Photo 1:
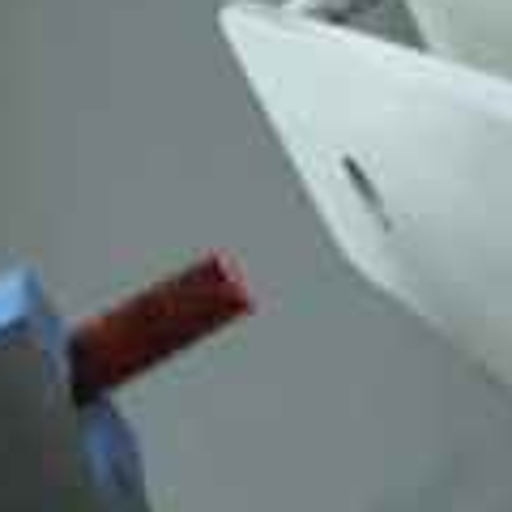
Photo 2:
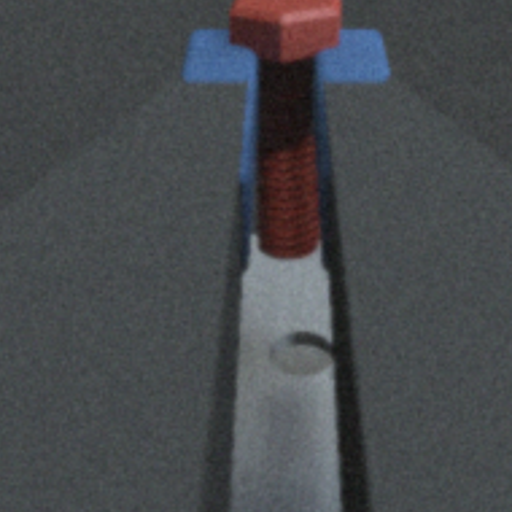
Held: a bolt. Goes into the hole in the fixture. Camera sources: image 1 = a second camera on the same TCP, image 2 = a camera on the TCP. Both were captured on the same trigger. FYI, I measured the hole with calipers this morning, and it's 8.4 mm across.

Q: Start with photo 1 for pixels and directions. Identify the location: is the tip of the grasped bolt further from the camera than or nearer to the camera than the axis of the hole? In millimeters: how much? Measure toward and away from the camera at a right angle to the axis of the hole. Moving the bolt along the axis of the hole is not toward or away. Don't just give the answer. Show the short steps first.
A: Photo 1: tip at (238, 278), hole at (367, 193)
Photo 2: tip at (288, 246), hole at (301, 353)
Let g be the gap along the axis, d the offset away from photo 1's camera, and s the offset downward in photo 1
s ≈ 0.4 mm
In photo 1 it looks 14.4 mm out along the axis: 0.98 g + 0.2 d = 14.4
In photo 2 it looks 12.9 mm out along the axis: 0.75 g + 0.63 d - 0.22 s = 12.9
Solving: g = 13.9 mm, d = 4.1 mm
Answer: Further, 4.1 mm
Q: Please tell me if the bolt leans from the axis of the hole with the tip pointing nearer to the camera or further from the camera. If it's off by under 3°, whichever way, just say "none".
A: Nearer
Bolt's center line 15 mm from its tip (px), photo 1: (105, 353)
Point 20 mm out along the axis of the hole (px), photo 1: (184, 308)
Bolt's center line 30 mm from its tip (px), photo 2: (285, 15)
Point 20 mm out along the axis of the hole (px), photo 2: (302, 224)
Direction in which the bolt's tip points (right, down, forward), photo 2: [0.01, 0.95, 0.33]
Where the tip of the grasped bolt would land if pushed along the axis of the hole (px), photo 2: (288, 333)
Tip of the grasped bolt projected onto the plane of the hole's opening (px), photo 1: (362, 201)
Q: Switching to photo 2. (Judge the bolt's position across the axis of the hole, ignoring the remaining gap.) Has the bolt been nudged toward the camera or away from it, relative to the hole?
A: Away from it
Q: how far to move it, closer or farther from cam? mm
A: closer, 3.9 mm
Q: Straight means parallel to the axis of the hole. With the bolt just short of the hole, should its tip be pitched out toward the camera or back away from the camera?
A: Back away from the camera
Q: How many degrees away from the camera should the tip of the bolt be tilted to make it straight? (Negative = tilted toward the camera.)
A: 9°
